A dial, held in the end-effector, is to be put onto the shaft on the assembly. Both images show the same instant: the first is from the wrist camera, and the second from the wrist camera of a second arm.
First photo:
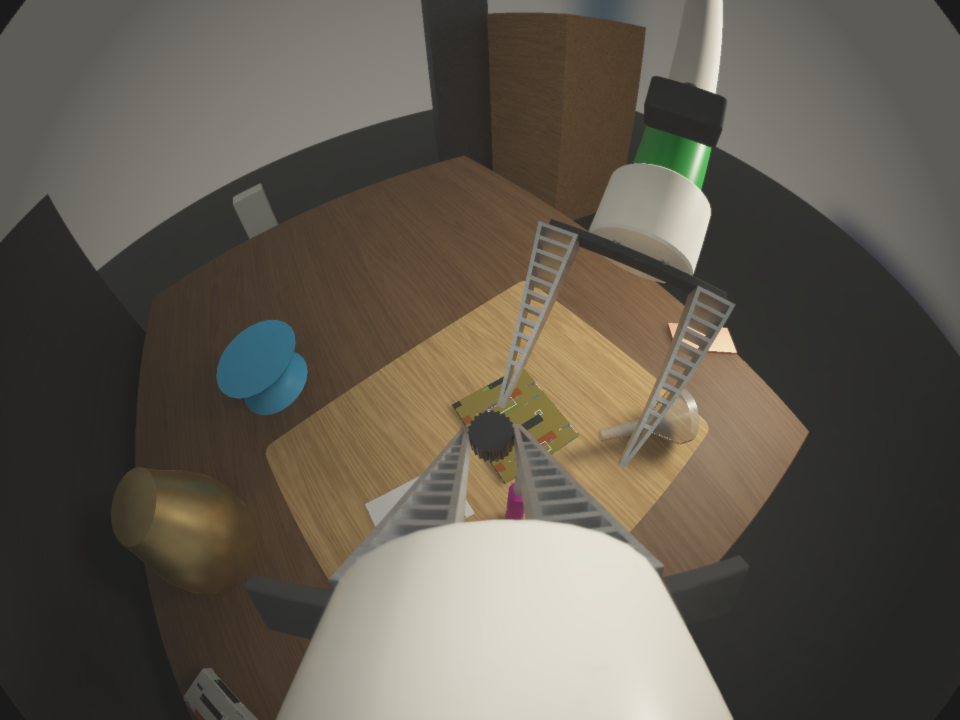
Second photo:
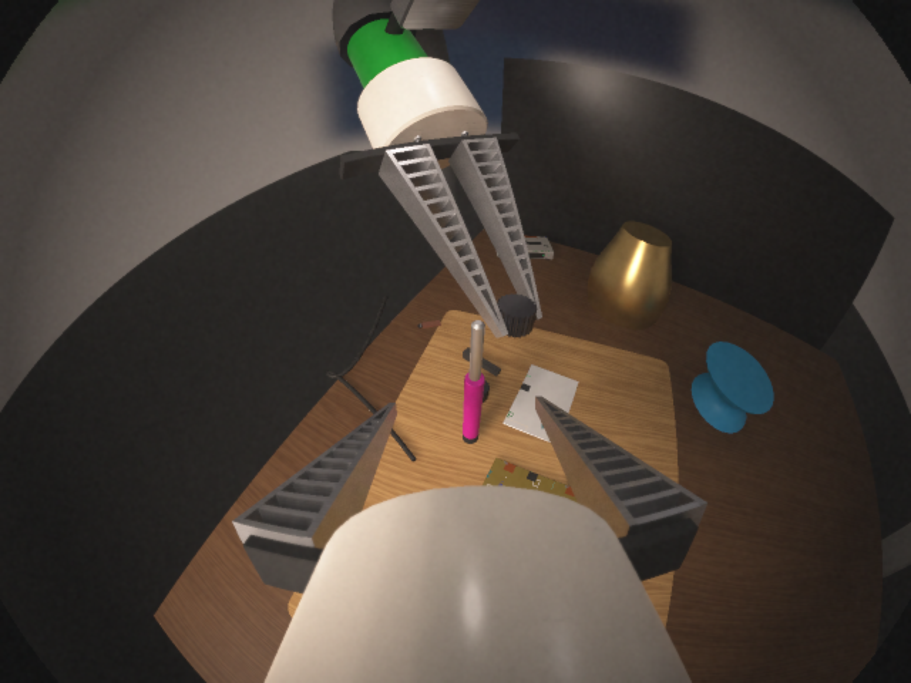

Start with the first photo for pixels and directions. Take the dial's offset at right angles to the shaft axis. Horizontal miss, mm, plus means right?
-18 mm
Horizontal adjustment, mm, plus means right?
18 mm
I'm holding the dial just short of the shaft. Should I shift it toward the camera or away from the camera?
I should shift it toward the camera.
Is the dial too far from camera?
Yes
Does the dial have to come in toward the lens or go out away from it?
in
